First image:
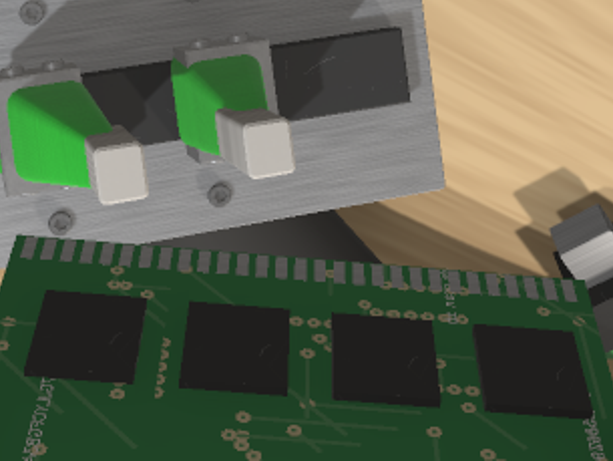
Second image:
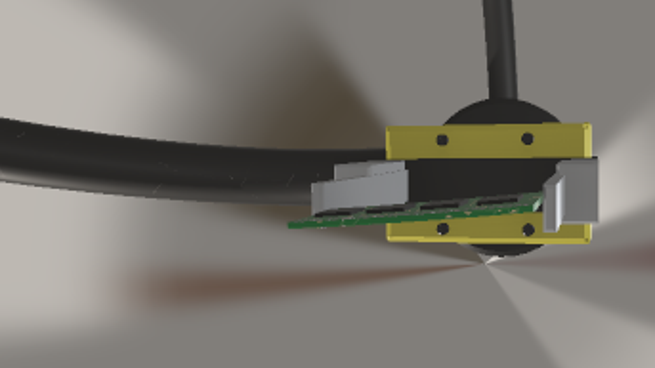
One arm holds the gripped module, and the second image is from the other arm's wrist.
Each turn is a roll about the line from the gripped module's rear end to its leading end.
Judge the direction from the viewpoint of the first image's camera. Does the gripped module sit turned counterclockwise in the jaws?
No

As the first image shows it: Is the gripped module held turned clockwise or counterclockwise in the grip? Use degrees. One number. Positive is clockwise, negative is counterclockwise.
5

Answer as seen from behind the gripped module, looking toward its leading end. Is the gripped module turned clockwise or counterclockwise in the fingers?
Clockwise

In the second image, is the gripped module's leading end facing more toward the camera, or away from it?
Toward

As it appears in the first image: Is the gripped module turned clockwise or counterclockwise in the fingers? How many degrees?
Clockwise, 5°
